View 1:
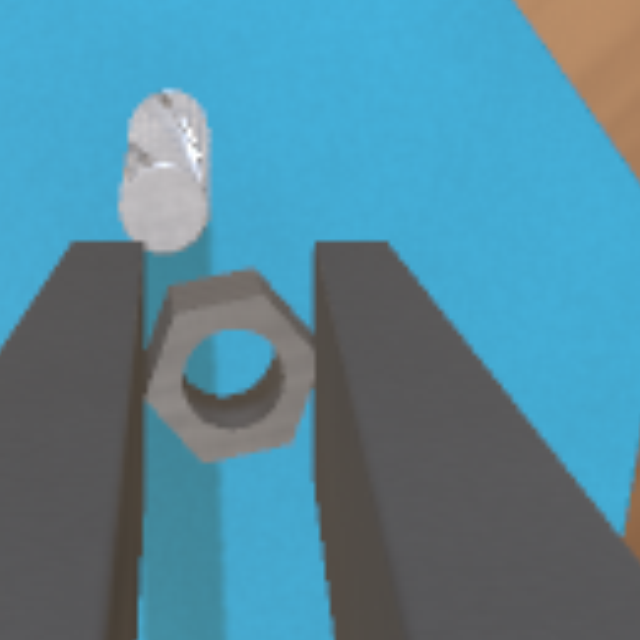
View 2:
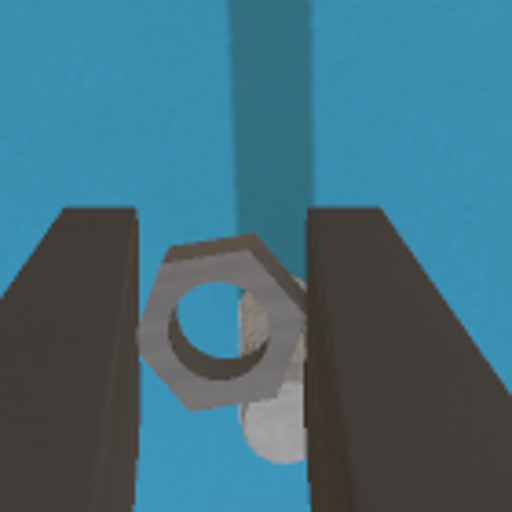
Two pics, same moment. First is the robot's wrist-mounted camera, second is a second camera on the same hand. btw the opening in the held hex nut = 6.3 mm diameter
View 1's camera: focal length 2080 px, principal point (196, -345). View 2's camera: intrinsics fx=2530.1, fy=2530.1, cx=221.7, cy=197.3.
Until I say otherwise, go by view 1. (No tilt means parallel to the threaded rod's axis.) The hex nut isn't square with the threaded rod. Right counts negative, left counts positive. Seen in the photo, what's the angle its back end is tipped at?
-5.1°

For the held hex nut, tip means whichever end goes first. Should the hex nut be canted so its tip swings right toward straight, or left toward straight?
Right

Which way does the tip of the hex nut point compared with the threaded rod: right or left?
Left

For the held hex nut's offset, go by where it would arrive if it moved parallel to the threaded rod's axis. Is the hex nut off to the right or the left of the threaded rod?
It's off to the right.

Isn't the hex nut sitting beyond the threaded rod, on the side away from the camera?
Yes
